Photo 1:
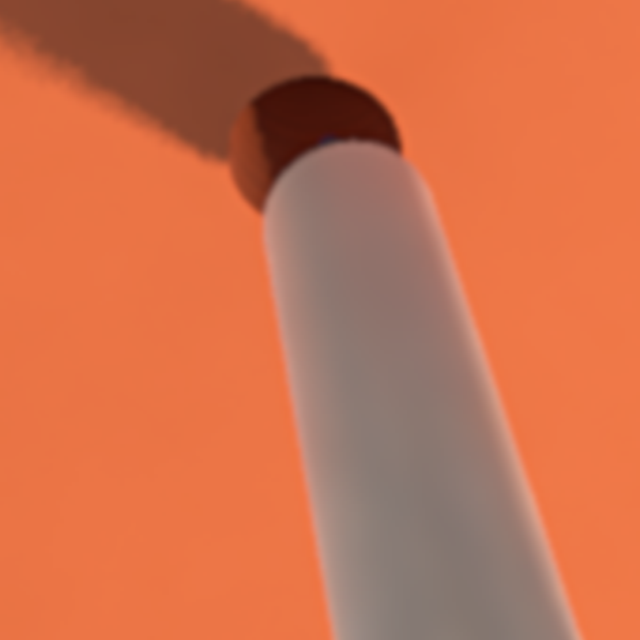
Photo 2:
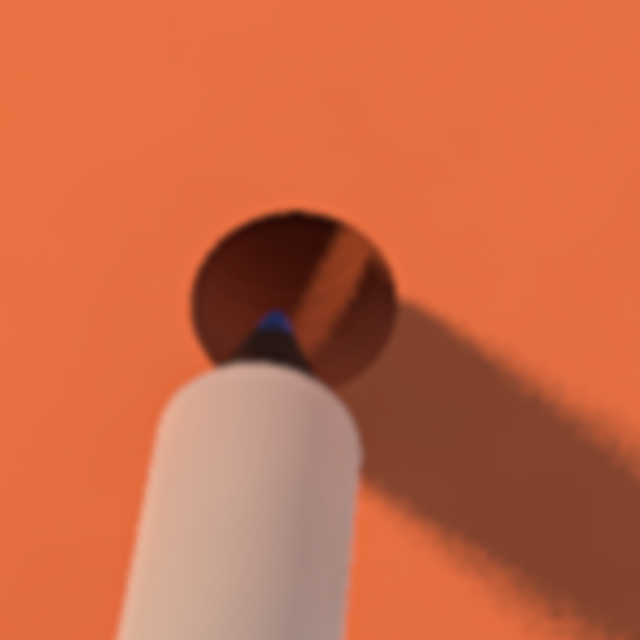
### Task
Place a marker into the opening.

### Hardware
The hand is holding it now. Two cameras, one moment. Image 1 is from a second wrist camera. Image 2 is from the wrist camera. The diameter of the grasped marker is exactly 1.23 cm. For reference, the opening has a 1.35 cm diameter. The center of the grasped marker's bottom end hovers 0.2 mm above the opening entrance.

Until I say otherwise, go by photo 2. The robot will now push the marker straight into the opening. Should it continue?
Not yet. Swing the marker's rear end 6.5° right and 5.2° closer to the camera, pivoting on its leading end. Shift the marker 1.2 mm right and 0.8 mm closer to the camera. Then push it straight in.
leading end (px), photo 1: (329, 144)
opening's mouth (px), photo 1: (315, 153)
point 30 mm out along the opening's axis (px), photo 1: (310, 367)
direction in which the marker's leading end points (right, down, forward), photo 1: [-0.19, -0.21, 0.96]
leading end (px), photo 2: (276, 318)
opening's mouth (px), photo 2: (293, 305)
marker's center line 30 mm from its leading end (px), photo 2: (237, 598)
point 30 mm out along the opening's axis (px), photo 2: (314, 539)
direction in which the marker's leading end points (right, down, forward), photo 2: [0.13, -0.50, 0.85]
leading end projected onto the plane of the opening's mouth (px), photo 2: (276, 317)
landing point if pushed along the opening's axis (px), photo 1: (329, 143)
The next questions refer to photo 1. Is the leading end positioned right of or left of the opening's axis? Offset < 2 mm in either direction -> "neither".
neither
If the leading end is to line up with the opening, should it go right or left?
left
